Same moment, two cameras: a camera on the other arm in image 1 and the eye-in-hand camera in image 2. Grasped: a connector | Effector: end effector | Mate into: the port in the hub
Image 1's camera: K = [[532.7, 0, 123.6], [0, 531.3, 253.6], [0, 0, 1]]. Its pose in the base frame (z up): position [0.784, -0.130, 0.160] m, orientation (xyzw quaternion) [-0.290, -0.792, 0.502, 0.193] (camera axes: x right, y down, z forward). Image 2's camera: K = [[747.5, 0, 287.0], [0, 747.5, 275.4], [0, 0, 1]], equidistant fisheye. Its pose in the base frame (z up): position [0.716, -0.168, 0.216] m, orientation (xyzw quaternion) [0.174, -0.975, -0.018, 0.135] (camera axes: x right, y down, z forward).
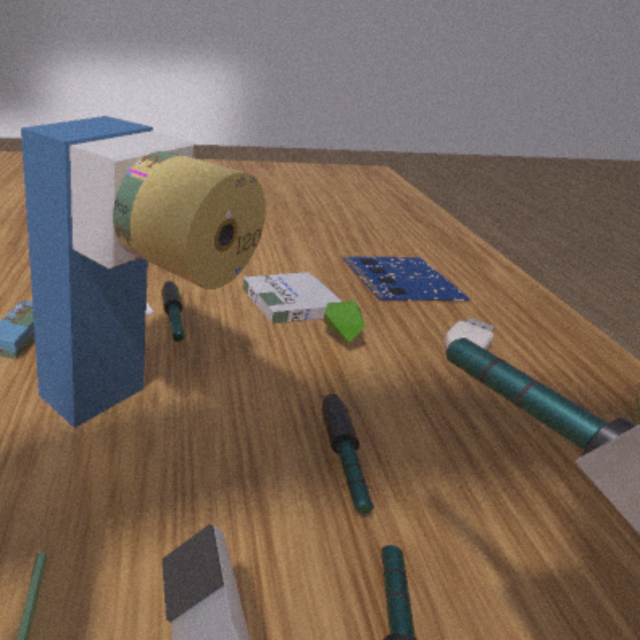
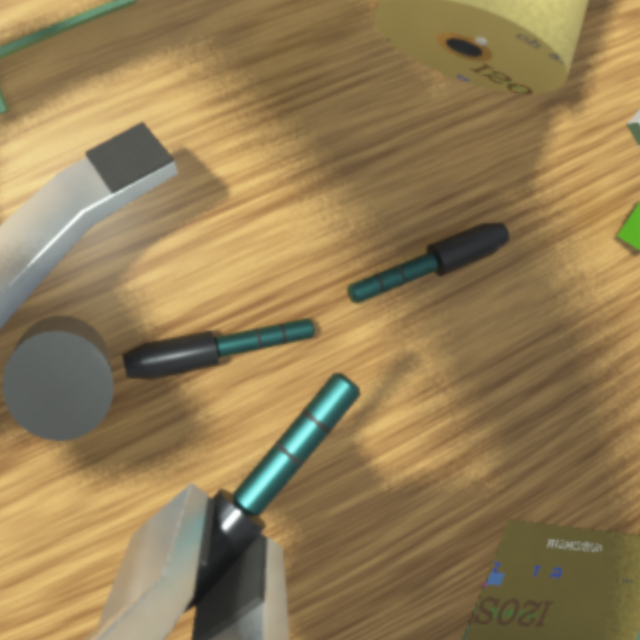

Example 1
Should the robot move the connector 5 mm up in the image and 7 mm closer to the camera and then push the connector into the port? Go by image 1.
No. Tilt the connector's tail end 9.7° up in the image and 18.0° farther from the camera, pivoting on its tip. Then make that move, and slide it straight in.
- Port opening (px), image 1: (226, 235)
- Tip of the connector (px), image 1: (453, 347)
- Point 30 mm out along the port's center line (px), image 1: (319, 271)
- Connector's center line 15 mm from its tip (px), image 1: (520, 389)
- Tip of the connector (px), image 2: (350, 380)
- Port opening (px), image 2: (464, 47)
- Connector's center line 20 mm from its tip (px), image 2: (278, 466)
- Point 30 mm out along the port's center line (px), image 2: (410, 204)
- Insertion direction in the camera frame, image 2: [0.34, -0.94, 0.01]
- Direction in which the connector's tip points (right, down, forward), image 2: [0.64, -0.76, 0.10]
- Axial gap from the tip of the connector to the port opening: 62 mm
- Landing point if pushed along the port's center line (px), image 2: (462, 64)
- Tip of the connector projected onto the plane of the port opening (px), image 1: (232, 255)
